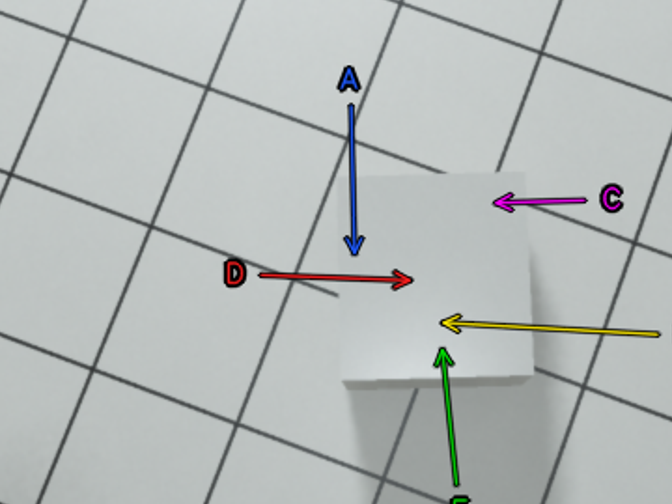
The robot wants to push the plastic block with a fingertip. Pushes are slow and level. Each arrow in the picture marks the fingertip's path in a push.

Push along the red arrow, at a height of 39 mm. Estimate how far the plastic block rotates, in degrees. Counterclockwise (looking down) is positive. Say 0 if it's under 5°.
0
